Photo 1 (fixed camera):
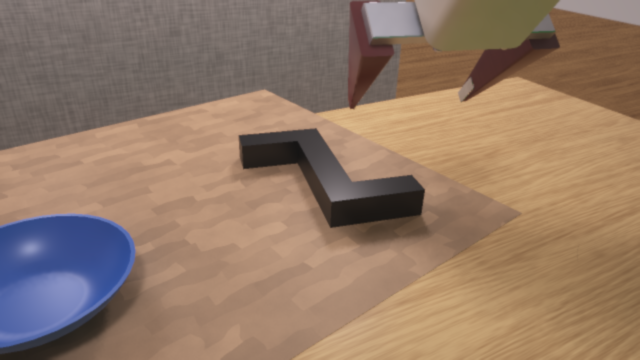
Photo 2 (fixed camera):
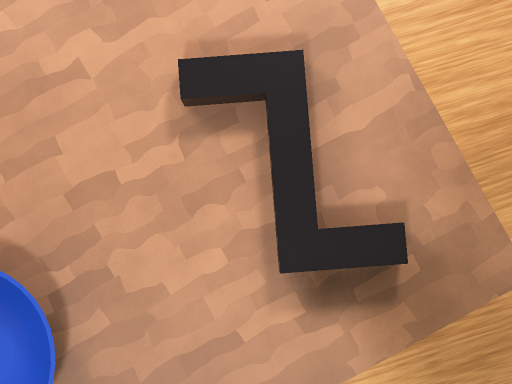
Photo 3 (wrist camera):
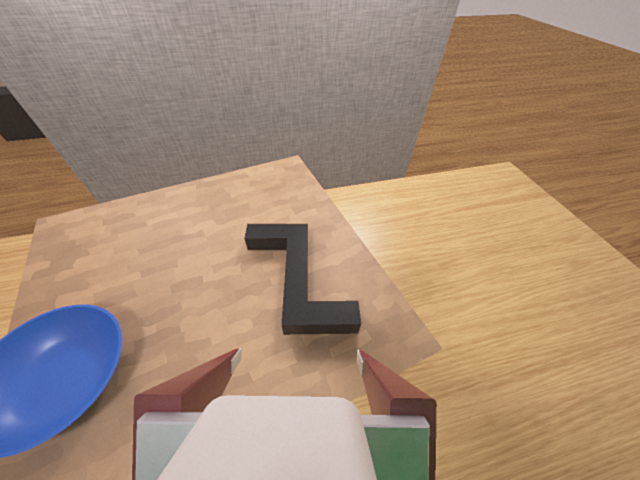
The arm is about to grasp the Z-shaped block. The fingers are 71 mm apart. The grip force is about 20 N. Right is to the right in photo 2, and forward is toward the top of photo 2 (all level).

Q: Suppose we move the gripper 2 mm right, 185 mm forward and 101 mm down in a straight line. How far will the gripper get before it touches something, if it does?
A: All the way
